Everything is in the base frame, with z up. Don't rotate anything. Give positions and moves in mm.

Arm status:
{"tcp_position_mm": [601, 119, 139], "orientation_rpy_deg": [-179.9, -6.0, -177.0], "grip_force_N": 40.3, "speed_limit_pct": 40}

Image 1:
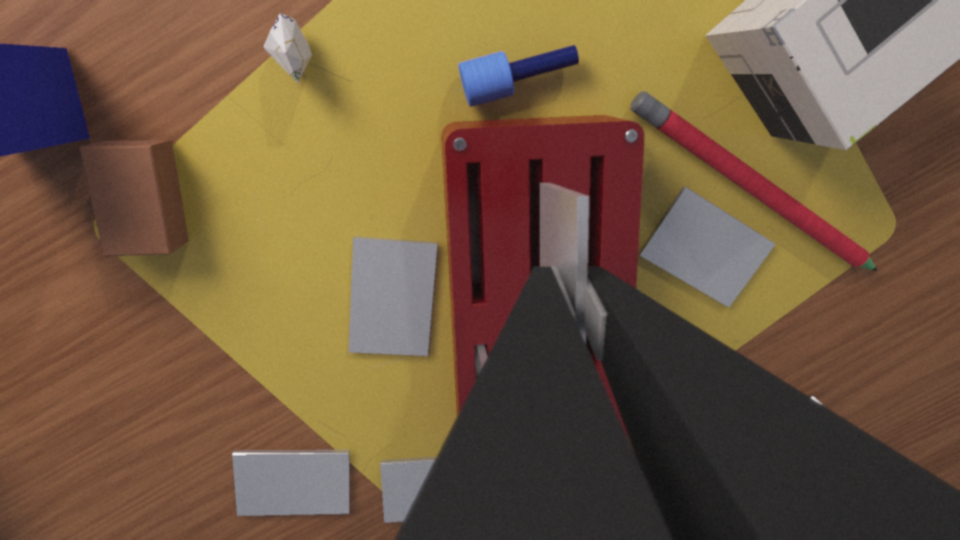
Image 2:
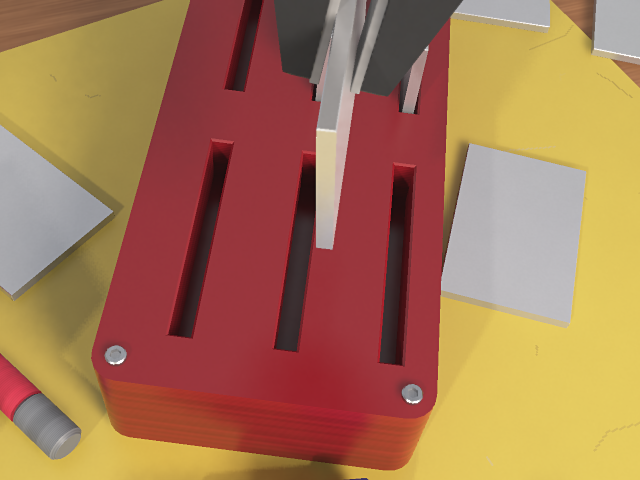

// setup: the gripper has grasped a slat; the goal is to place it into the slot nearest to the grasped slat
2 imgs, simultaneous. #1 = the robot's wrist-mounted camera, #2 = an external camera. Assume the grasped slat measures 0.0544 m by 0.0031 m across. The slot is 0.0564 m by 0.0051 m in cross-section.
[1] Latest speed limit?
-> 40%
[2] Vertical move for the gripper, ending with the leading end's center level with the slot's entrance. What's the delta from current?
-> [0, 0, -42]
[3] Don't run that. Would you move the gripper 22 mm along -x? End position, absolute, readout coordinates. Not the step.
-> [579, 119, 139]
